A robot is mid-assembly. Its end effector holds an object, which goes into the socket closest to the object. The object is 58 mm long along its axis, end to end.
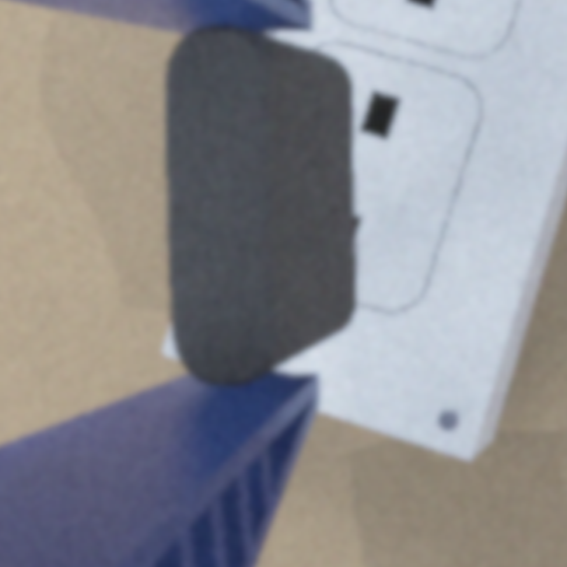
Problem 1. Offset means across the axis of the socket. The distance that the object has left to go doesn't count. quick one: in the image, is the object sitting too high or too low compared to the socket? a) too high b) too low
b
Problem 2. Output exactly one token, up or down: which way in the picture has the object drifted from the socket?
down
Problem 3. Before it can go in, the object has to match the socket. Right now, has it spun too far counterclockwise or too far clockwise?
counterclockwise
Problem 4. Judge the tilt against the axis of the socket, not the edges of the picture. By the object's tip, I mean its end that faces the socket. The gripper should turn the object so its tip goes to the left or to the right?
So the tip goes to the left.
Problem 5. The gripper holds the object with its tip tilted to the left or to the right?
The tip is tilted to the right.
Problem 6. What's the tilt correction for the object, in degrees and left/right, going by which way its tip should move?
3° left
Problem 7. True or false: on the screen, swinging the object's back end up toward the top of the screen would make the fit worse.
False
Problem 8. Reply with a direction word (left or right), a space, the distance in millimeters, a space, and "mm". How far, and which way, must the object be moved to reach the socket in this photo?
right 1.0 mm
